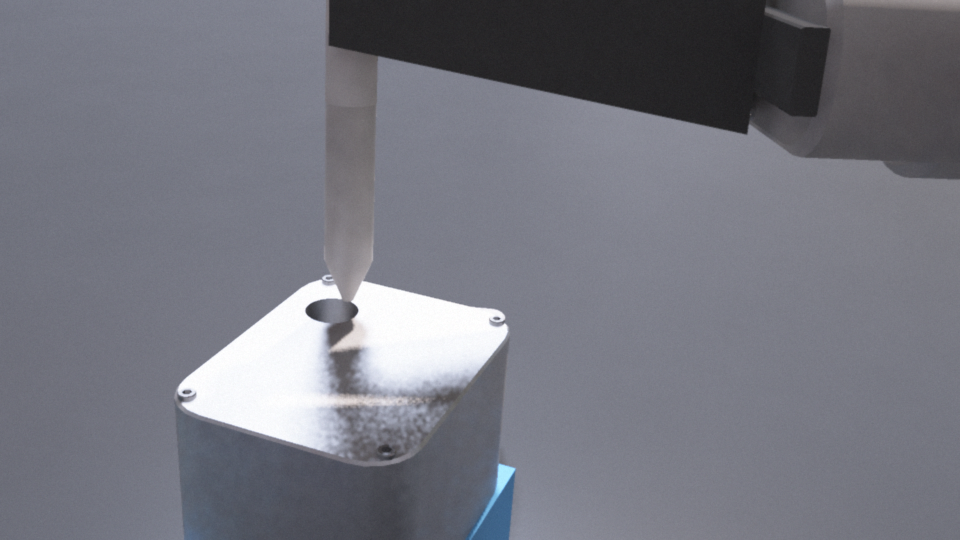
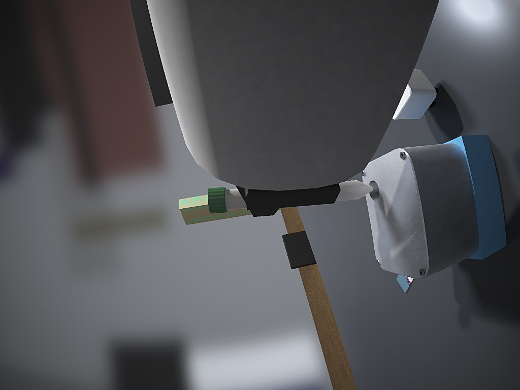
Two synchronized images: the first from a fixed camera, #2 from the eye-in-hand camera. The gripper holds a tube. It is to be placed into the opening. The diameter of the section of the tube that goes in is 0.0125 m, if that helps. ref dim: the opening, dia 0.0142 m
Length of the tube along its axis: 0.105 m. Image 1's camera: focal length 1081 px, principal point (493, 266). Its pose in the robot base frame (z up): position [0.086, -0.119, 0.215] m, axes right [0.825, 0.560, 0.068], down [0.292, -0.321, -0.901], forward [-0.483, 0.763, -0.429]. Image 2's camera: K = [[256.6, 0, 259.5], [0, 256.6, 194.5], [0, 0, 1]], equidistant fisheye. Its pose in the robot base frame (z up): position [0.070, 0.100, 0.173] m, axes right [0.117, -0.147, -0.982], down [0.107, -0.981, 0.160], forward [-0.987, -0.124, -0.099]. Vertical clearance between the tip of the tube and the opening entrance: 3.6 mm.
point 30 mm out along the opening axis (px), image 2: (334, 197)
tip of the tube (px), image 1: (348, 299)
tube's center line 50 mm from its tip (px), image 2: (299, 194)
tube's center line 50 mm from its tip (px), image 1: (350, 110)
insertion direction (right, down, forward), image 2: [0.98, -0.16, 0.10]

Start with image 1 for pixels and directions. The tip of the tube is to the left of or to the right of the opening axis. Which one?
right

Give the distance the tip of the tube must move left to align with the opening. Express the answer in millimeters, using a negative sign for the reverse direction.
4.1
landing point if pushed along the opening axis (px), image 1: (347, 311)

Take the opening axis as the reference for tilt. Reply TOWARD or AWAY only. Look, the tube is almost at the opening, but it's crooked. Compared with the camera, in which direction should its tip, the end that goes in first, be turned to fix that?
AWAY

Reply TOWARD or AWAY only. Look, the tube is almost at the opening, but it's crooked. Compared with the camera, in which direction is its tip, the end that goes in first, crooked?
TOWARD
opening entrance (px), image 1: (332, 310)
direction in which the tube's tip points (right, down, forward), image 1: [-0.06, 0.94, 0.34]
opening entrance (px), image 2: (373, 190)
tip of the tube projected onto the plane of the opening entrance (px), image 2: (376, 187)
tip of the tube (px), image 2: (371, 188)

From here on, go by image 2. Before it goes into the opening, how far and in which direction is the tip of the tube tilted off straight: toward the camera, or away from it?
2.8° toward the camera

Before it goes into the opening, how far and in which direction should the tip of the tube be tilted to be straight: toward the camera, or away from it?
2.8° away from the camera
